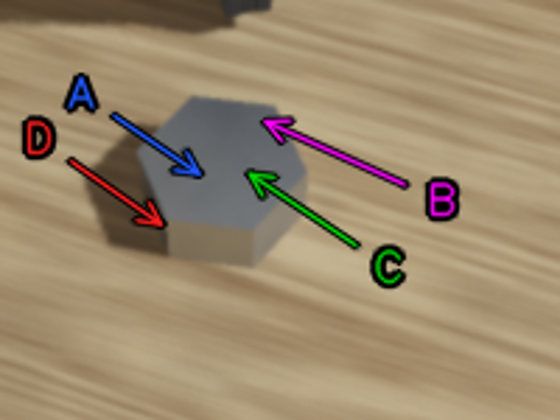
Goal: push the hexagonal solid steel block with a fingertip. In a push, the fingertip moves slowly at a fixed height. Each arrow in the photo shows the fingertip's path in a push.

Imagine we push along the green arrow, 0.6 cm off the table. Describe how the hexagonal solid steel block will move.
It slides, and turns counterclockwise by about 40° (seen from above).
